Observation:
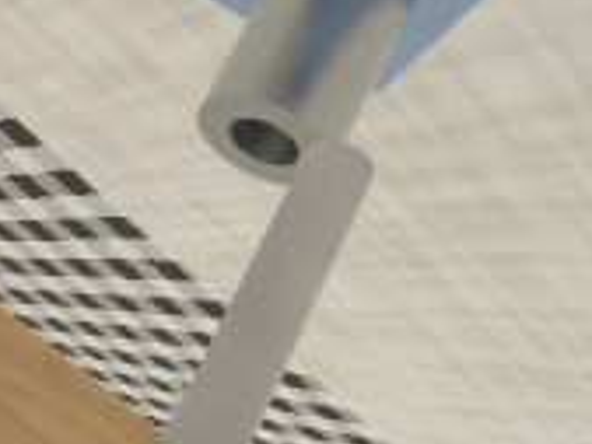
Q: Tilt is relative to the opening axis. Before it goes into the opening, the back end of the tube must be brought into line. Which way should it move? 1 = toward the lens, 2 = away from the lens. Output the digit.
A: 2
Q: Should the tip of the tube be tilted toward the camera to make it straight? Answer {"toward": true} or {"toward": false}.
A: {"toward": true}
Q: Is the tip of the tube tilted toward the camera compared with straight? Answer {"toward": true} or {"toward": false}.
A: {"toward": false}
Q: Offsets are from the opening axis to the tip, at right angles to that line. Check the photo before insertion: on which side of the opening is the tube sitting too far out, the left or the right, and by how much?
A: The right, 8 mm
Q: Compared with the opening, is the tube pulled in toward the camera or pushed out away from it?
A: Pulled in
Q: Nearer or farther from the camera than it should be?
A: nearer
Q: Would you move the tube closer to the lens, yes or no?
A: No
